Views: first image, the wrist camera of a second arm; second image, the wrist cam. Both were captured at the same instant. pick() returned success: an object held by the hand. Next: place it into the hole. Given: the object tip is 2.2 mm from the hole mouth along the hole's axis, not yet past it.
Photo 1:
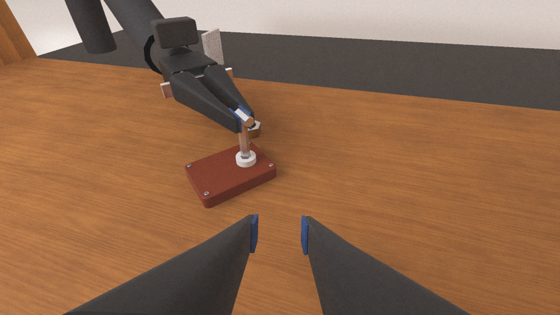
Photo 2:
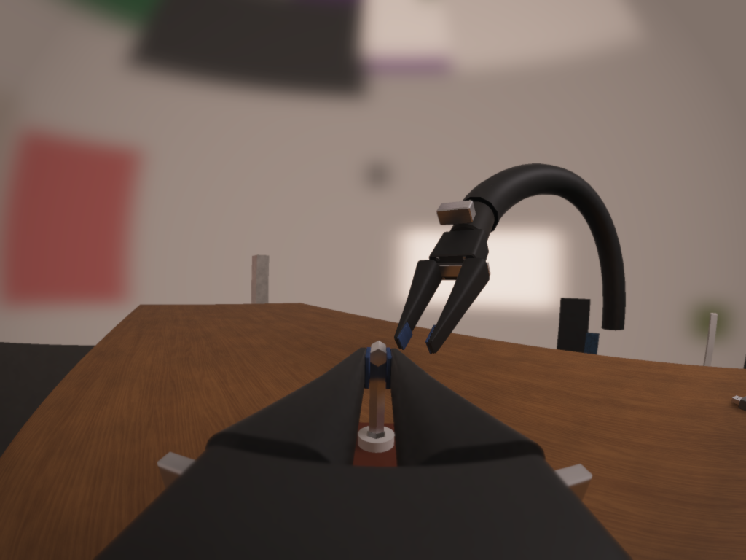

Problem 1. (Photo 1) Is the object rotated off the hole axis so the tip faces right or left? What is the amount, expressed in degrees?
0 deg
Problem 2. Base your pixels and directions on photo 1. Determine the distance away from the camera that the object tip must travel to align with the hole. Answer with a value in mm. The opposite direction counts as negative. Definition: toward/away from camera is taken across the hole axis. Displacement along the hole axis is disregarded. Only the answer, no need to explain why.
0.1
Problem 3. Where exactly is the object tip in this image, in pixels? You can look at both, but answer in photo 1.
x=245, y=154
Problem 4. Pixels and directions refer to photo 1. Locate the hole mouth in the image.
x=245, y=155
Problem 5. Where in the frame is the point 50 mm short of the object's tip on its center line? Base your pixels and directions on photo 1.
x=240, y=111
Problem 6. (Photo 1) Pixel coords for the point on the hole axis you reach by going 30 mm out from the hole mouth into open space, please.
x=242, y=131
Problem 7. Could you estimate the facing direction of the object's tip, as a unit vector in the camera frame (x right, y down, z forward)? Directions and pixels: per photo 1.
[0.01, 0.78, 0.62]
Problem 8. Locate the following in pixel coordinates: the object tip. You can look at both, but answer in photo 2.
x=376, y=430
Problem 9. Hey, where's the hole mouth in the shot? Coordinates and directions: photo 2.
x=376, y=433
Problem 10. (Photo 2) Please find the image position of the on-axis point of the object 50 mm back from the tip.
x=378, y=349
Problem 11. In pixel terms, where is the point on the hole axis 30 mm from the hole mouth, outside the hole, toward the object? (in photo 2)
x=377, y=387
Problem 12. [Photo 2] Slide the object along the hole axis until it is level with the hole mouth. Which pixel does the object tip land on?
x=376, y=433
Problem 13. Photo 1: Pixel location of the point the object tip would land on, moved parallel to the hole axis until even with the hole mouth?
x=245, y=155
